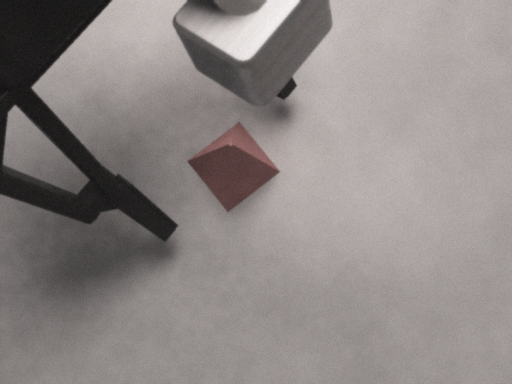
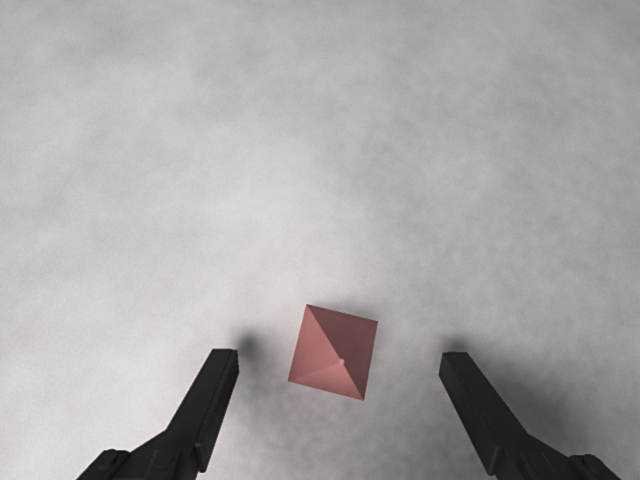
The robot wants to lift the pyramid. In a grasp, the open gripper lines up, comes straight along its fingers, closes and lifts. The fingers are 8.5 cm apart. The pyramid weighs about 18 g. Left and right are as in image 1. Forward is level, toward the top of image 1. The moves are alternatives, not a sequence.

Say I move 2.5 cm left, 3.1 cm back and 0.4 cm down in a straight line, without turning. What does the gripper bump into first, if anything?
The pyramid

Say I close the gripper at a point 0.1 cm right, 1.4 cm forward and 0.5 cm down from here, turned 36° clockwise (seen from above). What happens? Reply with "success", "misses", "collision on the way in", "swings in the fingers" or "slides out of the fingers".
slides out of the fingers

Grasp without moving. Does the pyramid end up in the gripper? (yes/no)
yes

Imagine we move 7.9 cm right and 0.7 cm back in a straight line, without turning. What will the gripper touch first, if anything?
Nothing

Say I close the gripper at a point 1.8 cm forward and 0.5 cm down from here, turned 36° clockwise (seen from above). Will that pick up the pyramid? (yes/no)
no

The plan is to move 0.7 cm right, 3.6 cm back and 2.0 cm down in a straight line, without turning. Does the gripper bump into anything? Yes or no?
Yes

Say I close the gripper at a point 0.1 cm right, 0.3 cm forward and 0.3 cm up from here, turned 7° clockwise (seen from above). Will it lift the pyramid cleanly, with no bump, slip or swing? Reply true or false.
true

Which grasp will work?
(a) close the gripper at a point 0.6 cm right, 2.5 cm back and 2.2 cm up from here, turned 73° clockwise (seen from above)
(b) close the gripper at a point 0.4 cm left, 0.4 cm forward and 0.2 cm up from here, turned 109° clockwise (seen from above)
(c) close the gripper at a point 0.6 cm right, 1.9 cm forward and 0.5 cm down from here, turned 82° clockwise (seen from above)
(b)

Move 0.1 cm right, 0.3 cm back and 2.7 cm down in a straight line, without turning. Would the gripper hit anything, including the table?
Yes

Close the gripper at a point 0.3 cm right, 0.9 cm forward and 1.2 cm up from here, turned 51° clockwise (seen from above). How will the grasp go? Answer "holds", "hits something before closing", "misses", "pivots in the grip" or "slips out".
slips out

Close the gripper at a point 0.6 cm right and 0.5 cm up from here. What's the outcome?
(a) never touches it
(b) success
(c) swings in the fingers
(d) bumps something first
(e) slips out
b

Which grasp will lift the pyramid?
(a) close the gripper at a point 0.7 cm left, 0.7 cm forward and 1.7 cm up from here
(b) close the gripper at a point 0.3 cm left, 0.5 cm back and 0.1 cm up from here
(b)
